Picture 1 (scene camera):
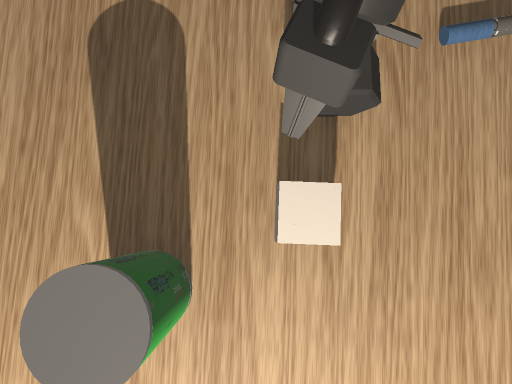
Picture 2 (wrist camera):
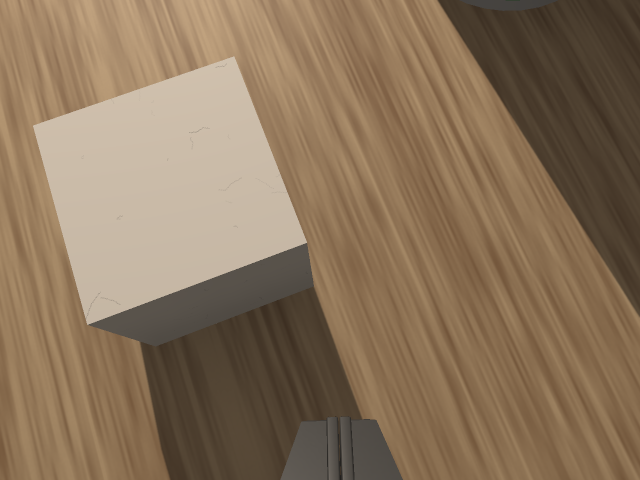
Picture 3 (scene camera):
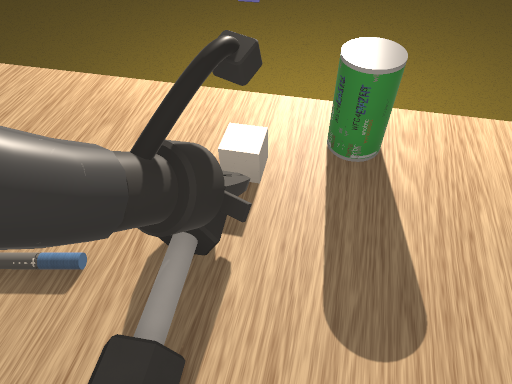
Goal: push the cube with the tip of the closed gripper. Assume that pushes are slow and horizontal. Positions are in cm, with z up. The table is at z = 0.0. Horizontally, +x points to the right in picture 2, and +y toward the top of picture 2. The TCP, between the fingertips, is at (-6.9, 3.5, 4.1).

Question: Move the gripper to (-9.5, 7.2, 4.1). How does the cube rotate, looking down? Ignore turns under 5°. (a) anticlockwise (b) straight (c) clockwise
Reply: b

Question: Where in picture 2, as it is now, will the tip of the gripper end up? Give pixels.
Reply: (215, 249)

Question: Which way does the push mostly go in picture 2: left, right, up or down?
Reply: up
